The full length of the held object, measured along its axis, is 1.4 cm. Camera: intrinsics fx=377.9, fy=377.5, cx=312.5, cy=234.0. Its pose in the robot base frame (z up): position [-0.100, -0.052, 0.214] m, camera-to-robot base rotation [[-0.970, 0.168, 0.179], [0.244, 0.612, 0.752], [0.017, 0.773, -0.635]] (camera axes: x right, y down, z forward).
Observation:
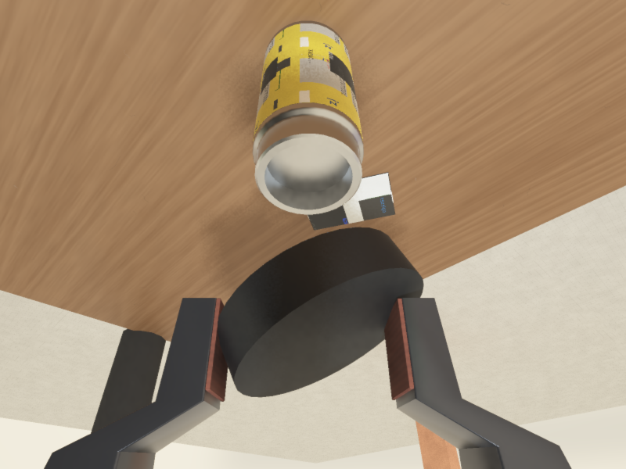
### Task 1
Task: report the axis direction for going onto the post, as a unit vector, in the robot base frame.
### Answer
[0.00, 0.00, -1.00]

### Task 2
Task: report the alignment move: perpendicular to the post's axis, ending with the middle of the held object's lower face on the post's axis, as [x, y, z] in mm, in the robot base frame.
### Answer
[6.1, 22.6, 0.0]

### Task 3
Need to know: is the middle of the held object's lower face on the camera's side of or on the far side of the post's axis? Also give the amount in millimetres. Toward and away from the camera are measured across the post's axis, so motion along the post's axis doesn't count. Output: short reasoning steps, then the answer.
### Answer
Leading end at [311, 297], post at [308, 179]
Gap along the axis ≈ 74.1 mm
Pushed straight on, it lands at [309, 136]
Its miss has a component of 43.2 px towards the camera
Scale that way ≈ 1.84 px/mm
Offset = 43.2 / 1.84 = 23.5 mm
So: 23.5 mm to the camera's side

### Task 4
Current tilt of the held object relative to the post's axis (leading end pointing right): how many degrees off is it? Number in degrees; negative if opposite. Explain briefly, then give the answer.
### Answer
Leading end at [311, 297]
10 mm back along its center line: [329, 327]
If it were straight, that would be at [312, 331]
The difference has a component of 16.6 px right
At about 3.8 px/mm, that's 16.6 / 3.8 = 4.4 mm
Its tail end leans asin(4.4 / 10) = 26° that way, so its leading end points left
So: -26

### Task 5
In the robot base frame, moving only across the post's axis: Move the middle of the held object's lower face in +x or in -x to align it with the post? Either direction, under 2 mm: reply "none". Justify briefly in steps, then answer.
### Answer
Move right ≈ -0.5 mm, along [-0.97, 0.24, 0.00]
Move away from the camera ≈ 23.4 mm, along [0.24, 0.97, 0.00]
x: -0.5 × -0.97 + 23.4 × 0.24 = 6.1 mm
So: +x

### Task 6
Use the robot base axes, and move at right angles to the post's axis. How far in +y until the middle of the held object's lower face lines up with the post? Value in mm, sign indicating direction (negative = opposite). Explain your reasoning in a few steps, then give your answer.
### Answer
Move right ≈ -0.5 mm, along [-0.97, 0.24, 0.00]
Move away from the camera ≈ 23.4 mm, along [0.24, 0.97, 0.00]
y: -0.5 × 0.24 + 23.4 × 0.97 = 22.6 mm
So: +22.6

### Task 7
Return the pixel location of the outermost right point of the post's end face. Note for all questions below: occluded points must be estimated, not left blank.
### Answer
[359, 179]

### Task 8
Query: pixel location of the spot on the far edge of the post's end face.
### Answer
[309, 214]

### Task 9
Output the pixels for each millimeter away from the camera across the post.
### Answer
1.7

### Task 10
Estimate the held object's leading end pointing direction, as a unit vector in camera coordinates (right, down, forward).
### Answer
[-0.45, -0.69, 0.56]
